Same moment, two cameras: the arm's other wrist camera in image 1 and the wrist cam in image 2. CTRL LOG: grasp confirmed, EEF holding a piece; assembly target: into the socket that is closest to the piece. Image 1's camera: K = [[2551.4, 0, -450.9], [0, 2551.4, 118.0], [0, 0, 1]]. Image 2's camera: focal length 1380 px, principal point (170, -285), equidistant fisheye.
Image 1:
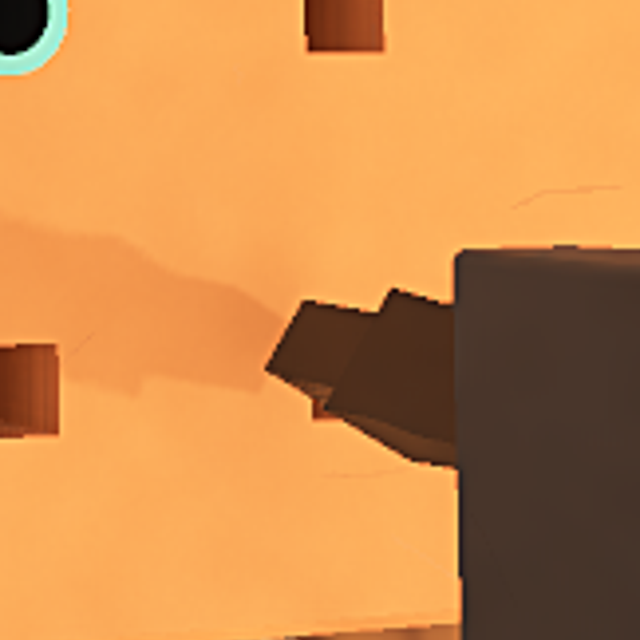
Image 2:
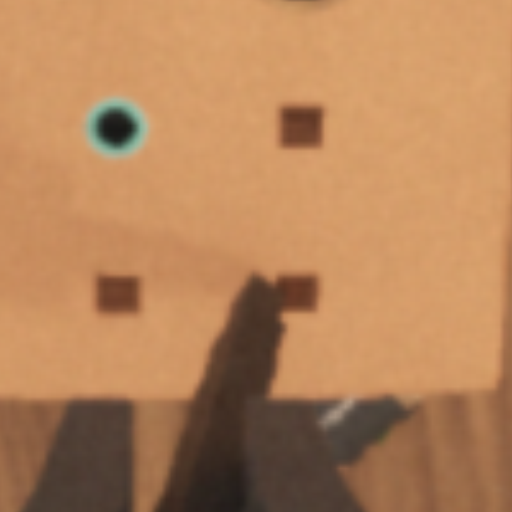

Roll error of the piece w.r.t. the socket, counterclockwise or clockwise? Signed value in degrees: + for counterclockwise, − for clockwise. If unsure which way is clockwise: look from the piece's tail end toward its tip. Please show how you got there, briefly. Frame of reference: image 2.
Across its tip, its midline runs from (243, 284) to (276, 304)
Matched to the socket, that would run from (240, 293) to (279, 295)
So it's rolled about 32° clockwise
=> -32
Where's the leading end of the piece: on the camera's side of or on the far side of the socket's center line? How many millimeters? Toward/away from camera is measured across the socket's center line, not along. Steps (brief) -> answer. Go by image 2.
Image 2: tip at (260, 294), socket at (297, 293)
Image 1: tip at (315, 354), socket at (351, 374)
Let g be the gap along the axis, d the offset away from image 2's camera, and s the offset to the right in image 2
s ≈ -5.3 mm
In image 2 it looks -1.0 mm out along the axis: 0.42 g + 0.91 d + 0.03 s = -1.0
In image 1 it looks -1.0 mm across the axis (down is positive): 0.93 d - 0.36 s = -1.0
Solving: g = 4.8 mm, d = -3.1 mm
=> 3.1 mm to the camera's side
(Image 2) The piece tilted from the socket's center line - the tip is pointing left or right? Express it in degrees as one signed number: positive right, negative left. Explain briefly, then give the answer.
Tip at (260, 294)
50 mm back along its center line: (209, 472)
If it were straight, that would be at (287, 472)
The difference has a component of 76.6 px left
At about 9.07 px/mm, that's 76.6 / 9.07 = 8.4 mm
Its tail end leans asin(8.4 / 50) = 10° that way, so its tip points right
=> 10
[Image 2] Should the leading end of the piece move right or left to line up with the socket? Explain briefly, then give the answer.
Tip at (260, 294), socket at (297, 293)
Gap along the axis ≈ 4.7 mm
Pushed straight in, it lands at (258, 281)
Its miss has a component of 36.2 px left
Scale that way ≈ 6.81 px/mm
Offset = 36.2 / 6.81 = 5.3 mm
=> Right
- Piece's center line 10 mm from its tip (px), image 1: (375, 368)
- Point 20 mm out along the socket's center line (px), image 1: (527, 402)
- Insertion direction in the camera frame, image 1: [-0.26, 0.01, 0.96]
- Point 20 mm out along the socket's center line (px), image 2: (309, 352)
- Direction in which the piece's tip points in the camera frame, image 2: [0.17, -0.01, 0.99]
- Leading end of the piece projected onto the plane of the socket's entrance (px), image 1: (279, 348)
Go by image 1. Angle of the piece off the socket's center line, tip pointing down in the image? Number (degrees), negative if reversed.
-2
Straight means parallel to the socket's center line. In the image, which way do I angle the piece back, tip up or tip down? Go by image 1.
Tip down
